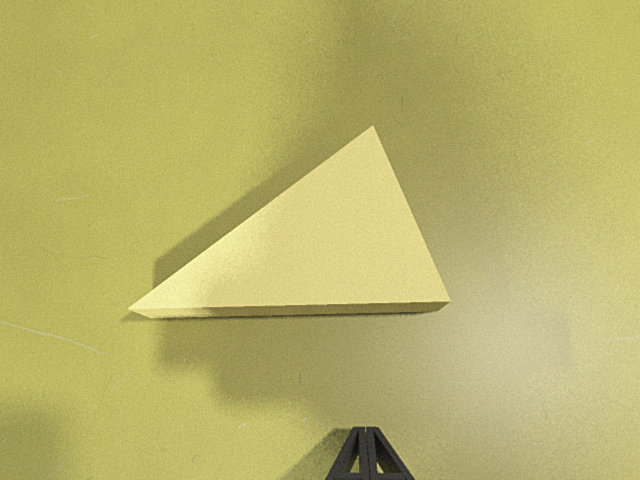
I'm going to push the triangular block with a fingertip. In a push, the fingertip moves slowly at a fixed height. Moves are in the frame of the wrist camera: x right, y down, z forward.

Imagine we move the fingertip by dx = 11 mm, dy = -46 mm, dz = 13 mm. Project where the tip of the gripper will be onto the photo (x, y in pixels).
[398, 269]

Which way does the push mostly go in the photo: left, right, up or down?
up

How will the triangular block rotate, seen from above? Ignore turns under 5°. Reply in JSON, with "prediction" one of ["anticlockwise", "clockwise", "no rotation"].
{"prediction": "anticlockwise"}

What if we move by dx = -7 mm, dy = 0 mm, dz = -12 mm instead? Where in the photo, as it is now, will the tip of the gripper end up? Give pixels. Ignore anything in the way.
[340, 457]
